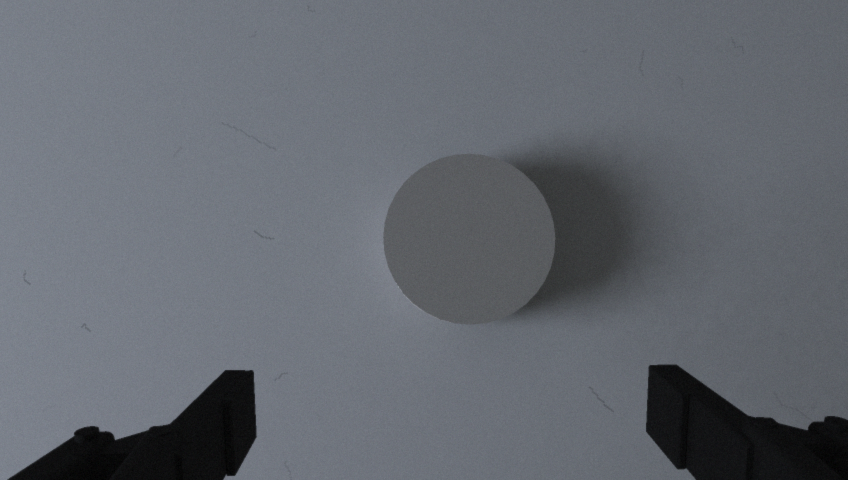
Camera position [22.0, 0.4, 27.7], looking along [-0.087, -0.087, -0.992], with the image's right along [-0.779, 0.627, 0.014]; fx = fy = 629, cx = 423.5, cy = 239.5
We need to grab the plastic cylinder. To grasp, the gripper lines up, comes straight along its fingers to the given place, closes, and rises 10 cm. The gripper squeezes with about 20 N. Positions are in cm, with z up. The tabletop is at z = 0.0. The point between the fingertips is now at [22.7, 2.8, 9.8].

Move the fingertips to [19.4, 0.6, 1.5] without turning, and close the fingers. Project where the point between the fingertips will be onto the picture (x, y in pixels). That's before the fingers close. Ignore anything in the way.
[467, 281]

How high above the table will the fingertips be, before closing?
1.5 cm

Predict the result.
It's held firmly, and lifts cleanly.
